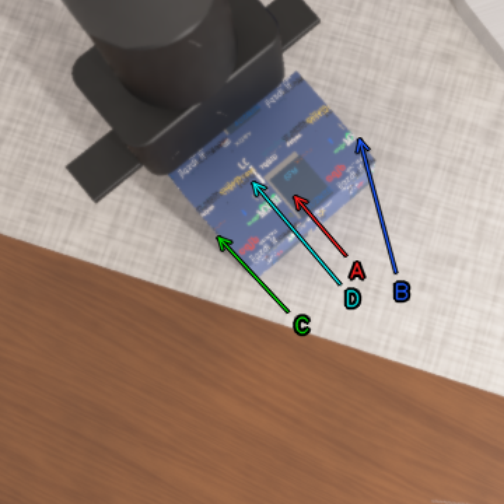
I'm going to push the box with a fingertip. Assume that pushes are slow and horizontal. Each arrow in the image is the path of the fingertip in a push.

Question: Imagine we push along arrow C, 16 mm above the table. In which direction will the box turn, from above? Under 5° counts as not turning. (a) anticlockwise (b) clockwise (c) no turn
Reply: b
